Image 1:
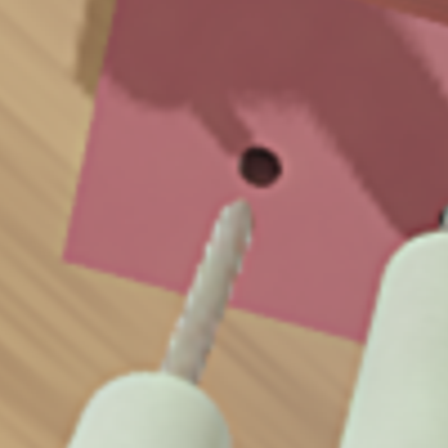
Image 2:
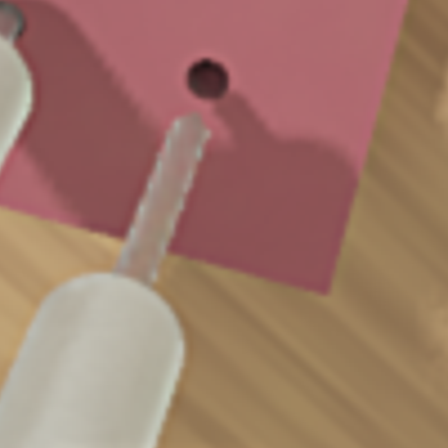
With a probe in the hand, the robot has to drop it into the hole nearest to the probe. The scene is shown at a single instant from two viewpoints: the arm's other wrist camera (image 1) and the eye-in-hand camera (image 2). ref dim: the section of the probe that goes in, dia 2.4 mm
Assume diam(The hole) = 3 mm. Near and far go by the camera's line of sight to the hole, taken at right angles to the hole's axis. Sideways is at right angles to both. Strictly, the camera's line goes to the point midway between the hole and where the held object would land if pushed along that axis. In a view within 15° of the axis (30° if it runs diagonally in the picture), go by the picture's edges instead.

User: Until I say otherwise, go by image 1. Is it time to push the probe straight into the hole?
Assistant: Yes. It's lined up and straight, so push it straight in.
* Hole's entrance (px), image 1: [259, 167]
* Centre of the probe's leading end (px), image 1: [244, 201]
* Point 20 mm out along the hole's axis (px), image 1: [217, 278]
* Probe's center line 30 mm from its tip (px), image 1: [174, 390]
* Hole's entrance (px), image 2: [207, 79]
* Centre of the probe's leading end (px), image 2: [196, 113]
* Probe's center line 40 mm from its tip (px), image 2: [98, 366]
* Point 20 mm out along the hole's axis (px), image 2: [165, 189]
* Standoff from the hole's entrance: 6.6 mm
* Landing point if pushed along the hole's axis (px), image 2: [209, 79]
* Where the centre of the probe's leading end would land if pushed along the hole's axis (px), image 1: [257, 167]
